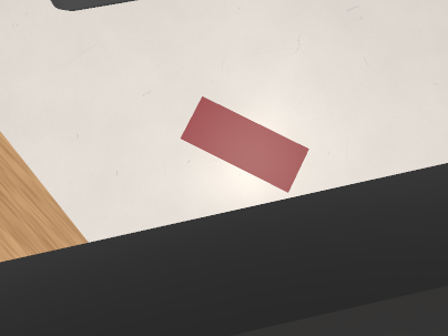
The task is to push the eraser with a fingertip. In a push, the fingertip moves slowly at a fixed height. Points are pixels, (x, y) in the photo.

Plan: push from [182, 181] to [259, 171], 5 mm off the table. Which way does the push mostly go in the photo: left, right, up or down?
right

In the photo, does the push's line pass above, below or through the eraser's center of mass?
Below it

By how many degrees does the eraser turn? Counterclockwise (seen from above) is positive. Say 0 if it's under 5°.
19
